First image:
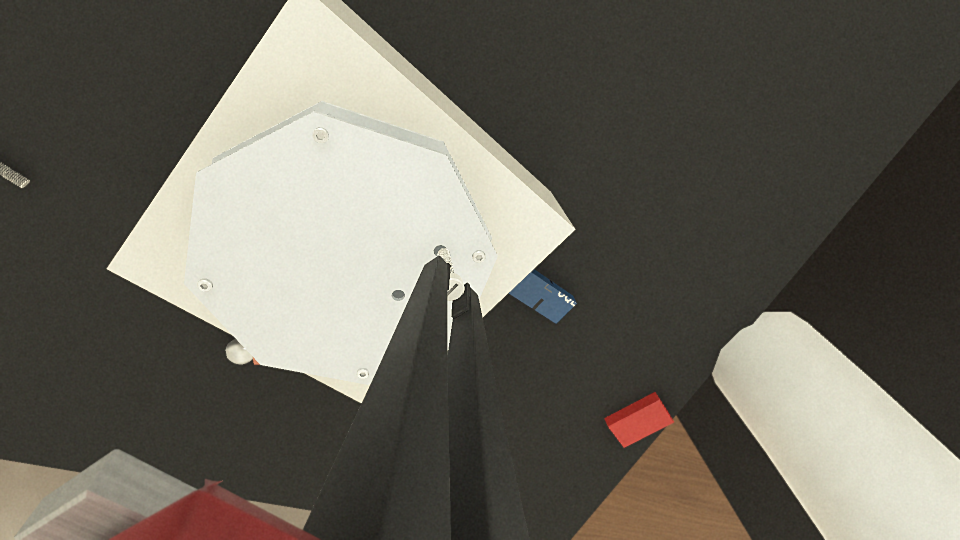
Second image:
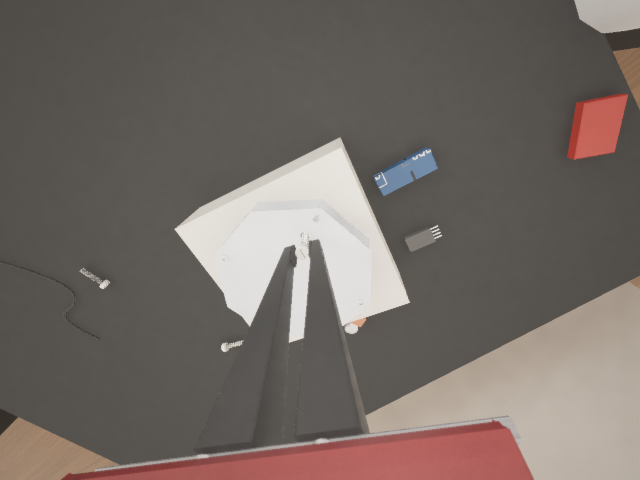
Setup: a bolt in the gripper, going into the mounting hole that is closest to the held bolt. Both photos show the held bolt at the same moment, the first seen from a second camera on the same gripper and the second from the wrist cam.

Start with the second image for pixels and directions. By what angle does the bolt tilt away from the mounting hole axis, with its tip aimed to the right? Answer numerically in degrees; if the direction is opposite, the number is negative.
-1

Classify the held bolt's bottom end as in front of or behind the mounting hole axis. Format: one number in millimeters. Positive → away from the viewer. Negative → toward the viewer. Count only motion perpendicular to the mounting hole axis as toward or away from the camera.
-1.1

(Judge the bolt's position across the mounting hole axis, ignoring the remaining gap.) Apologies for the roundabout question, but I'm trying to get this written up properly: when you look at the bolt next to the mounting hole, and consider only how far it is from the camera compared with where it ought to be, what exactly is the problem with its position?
It's too close to the camera

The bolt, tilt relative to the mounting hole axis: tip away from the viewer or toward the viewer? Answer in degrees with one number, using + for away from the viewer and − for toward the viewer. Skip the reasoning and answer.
2

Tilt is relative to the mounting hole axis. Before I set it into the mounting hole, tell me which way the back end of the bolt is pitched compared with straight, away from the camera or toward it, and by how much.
Toward the camera by 2°

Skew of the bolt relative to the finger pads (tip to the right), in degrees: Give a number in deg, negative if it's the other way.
-2

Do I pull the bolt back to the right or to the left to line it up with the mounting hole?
left

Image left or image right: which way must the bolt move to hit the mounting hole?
Image left

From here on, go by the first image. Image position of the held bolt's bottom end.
[443, 253]

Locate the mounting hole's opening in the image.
[440, 251]

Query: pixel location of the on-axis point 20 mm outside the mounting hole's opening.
[443, 276]

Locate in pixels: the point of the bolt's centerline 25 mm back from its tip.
[450, 286]

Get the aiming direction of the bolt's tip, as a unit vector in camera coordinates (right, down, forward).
[-0.16, -0.50, 0.85]

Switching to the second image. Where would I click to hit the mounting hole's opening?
[304, 235]

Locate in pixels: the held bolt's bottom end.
[306, 235]

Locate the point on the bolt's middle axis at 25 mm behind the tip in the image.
[303, 251]

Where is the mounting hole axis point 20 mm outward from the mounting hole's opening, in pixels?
[301, 250]

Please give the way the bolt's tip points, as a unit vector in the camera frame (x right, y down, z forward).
[0.03, -0.42, 0.91]

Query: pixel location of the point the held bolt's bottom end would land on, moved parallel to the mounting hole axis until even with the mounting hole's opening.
[306, 234]

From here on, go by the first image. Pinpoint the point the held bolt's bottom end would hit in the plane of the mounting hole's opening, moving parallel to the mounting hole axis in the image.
[443, 253]

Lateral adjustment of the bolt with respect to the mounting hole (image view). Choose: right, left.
Left

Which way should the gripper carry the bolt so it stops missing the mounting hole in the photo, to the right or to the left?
It should carry it to the left.
